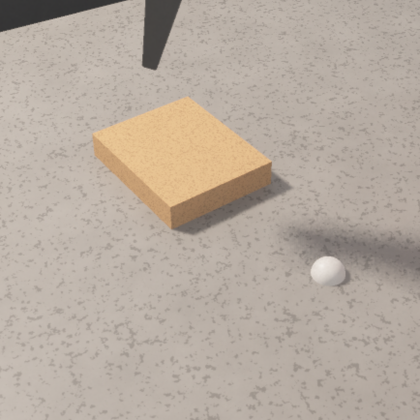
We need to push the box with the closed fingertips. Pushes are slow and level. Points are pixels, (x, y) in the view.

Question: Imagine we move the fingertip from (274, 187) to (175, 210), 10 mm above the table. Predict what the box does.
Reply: It slides, and turns clockwise by about 10° (seen from above).
